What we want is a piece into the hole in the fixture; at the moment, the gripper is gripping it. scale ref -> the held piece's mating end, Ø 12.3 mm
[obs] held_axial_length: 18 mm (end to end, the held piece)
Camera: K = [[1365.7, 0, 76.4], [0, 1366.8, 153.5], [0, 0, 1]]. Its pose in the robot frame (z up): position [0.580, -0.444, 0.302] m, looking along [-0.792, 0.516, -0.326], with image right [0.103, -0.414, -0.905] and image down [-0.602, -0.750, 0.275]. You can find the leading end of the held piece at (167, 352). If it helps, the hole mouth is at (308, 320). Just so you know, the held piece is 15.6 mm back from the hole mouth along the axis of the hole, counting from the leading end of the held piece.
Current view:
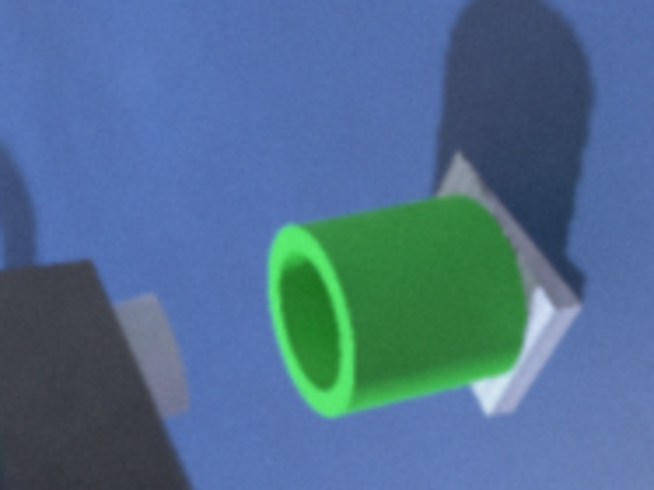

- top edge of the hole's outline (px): (291, 250)
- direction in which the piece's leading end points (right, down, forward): [0.95, -0.26, 0.15]
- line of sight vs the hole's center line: 68°
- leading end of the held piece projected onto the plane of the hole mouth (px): (308, 321)
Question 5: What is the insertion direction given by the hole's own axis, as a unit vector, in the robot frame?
[0.01, -0.14, -0.99]
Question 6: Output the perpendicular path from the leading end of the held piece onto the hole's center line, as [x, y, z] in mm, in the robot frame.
[0.3, 0.0, 0.0]
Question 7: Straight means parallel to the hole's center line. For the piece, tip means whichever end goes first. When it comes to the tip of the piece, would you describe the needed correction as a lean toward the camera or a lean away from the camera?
Away
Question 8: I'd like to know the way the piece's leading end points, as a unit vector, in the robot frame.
[0.13, -0.12, -0.98]
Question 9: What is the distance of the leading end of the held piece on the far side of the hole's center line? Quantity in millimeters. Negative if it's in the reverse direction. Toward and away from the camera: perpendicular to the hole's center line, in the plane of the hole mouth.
+0.2
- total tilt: 7°
